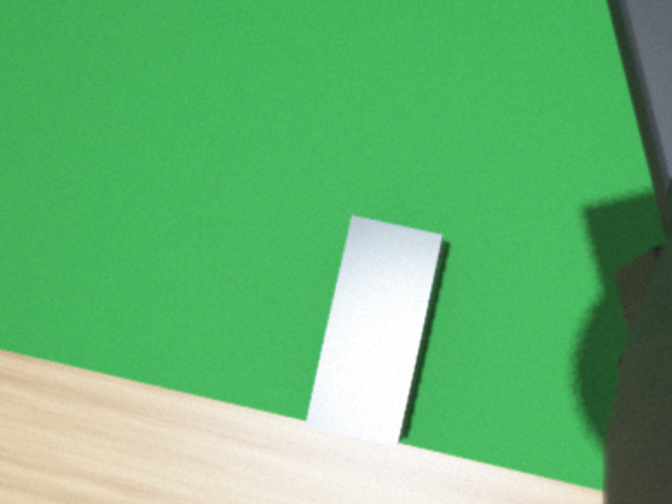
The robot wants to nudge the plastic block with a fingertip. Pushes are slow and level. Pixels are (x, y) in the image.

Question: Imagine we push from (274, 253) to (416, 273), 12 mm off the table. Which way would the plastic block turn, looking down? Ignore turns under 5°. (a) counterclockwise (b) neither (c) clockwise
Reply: c
